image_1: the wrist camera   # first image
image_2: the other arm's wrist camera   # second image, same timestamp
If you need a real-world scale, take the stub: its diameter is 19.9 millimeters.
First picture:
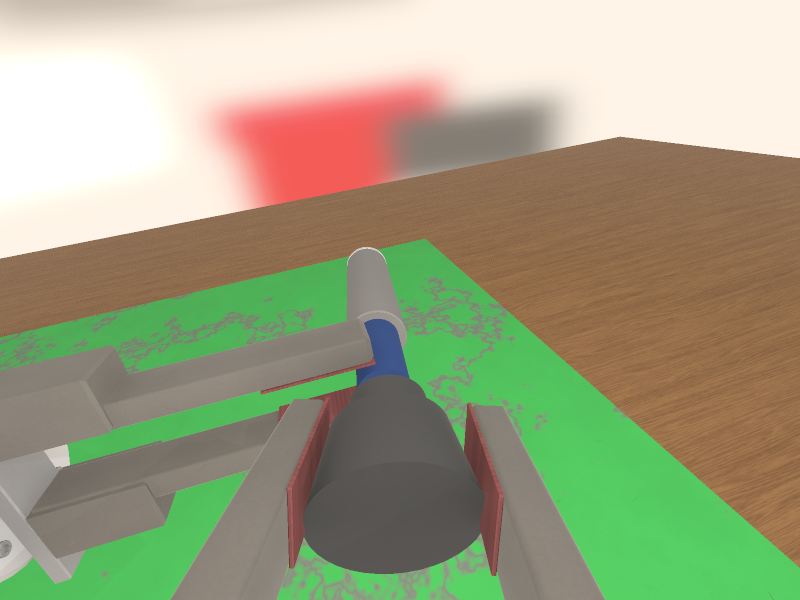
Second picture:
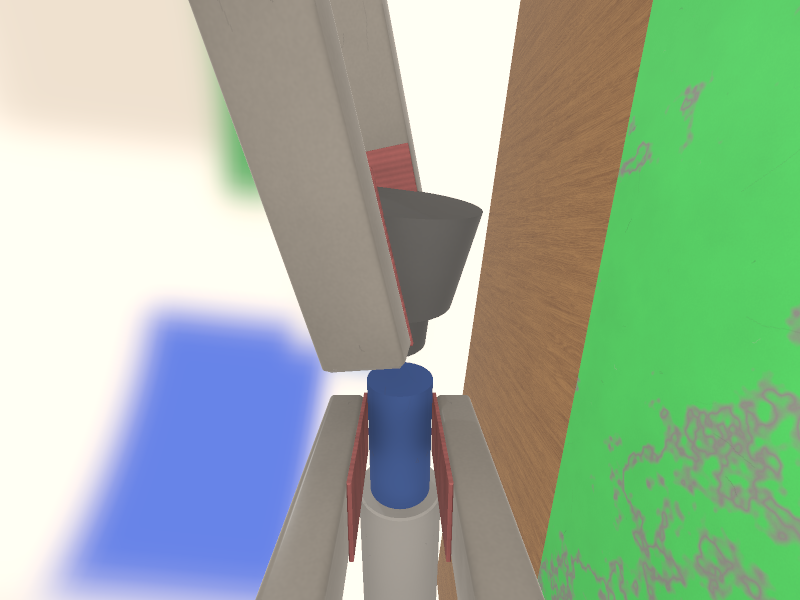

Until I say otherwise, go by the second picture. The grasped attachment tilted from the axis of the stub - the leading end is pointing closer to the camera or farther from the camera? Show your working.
If it were straight, the grasped attachment would be seen about 65° from end-on
It's seen about 61° from end-on
Its rear end leans 65 - 61 = 4° closer to the camera, so its leading end points farther from the camera
=> farther

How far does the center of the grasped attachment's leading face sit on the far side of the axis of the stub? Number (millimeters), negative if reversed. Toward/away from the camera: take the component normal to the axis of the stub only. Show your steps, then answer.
The second picture: leading end at (382, 336), stub at (399, 377)
The first picture: leading end at (387, 404), stub at (384, 392)
Let g be the gap along the axis, d the offset away from the second picture's camera, and s the offset to the right in the second picture
s ≈ -5.1 mm
In the second picture it looks 11.8 mm out along the axis: 0.86 g + 0.52 d + 0.01 s = 11.8
In the first picture it looks 0.5 mm across the axis (right is positive): 1.0 d + 0.08 s = 0.5
Solving: g = 13.2 mm, d = 0.9 mm
=> 0.9

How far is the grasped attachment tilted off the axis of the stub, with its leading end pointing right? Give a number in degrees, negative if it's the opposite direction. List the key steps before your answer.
Leading end at (382, 336)
30 mm back along its center line: (392, 235)
If it were straight, that would be at (380, 233)
The difference has a component of 11.7 px right
At about 3.81 px/mm, that's 11.7 / 3.81 = 3.1 mm
Its rear end leans asin(3.1 / 30) = 6° that way, so its leading end points left
=> -6

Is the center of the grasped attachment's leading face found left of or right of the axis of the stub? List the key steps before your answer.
Leading end at (382, 336), stub at (399, 377)
Gap along the axis ≈ 13.4 mm
Pushed straight on, it lands at (383, 376)
Its miss has a component of 16.8 px left
Scale that way ≈ 3.32 px/mm
Offset = 16.8 / 3.32 = 5.1 mm
=> left
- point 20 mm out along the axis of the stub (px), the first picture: (390, 431)
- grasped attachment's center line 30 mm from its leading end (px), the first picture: (394, 488)
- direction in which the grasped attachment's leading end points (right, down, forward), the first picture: [-0.08, -0.49, 0.87]
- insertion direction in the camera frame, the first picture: [-0.12, -0.39, 0.91]
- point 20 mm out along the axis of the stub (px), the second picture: (399, 316)
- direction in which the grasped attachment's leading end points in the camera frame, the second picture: [-0.10, 0.91, 0.39]
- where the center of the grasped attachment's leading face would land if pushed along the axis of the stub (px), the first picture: (384, 380)
